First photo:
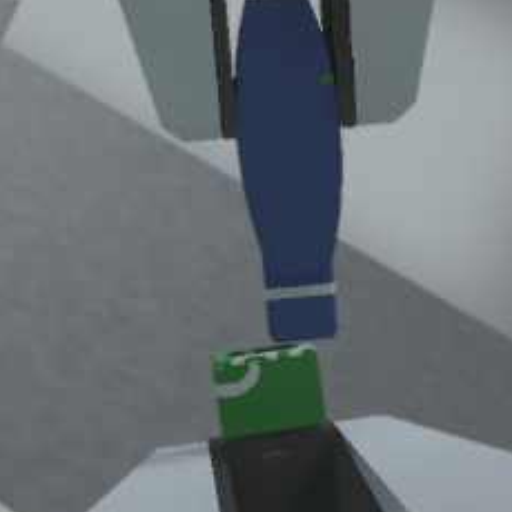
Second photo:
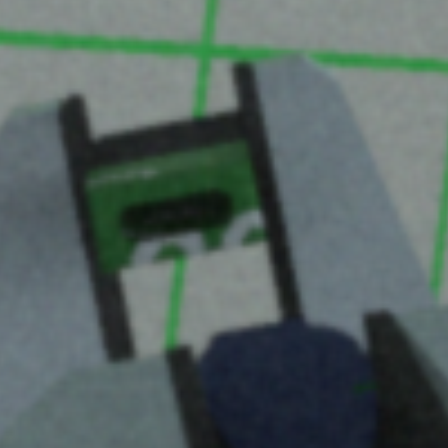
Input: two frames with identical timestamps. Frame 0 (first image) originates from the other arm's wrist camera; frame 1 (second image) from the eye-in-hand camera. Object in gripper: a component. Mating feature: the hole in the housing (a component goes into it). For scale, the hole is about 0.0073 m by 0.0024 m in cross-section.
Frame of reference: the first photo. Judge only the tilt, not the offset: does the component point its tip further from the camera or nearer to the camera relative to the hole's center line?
further

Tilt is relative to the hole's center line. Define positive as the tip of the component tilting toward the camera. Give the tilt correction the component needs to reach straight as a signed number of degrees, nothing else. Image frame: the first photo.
3

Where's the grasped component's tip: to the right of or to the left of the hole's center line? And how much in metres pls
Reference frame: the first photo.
0.004 m right

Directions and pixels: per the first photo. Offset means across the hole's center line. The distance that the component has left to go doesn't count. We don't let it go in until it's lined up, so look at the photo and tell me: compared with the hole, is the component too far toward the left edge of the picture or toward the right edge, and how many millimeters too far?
Toward the right edge, 4 mm

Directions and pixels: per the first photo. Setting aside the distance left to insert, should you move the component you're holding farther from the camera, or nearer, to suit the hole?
Farther

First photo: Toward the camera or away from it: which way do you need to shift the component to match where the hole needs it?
Away

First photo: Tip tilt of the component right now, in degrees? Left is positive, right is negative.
+3°

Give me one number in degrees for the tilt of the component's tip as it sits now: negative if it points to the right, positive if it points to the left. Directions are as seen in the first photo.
+3°

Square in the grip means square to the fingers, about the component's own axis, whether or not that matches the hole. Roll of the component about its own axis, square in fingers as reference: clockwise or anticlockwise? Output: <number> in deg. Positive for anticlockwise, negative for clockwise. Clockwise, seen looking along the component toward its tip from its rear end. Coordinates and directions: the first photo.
0

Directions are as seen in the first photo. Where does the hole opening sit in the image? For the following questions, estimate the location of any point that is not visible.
[261, 350]

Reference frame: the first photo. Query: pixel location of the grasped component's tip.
[304, 338]

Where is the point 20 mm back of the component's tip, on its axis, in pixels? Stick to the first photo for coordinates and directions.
[285, 123]

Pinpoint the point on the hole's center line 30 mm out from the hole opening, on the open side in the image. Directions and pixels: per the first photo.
[218, 47]

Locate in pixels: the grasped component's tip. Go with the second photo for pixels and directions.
[259, 335]

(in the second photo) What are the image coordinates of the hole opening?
[175, 216]

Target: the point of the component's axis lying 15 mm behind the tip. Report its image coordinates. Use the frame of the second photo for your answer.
[284, 407]

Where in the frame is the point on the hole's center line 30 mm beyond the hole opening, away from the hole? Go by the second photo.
[176, 322]

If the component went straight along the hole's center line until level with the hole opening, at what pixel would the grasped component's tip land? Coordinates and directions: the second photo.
[257, 327]

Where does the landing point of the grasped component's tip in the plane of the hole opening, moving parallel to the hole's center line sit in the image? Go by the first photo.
[307, 362]

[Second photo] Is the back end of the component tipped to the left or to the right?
right

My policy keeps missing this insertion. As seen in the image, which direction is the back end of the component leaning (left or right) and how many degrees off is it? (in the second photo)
Right, 3 degrees
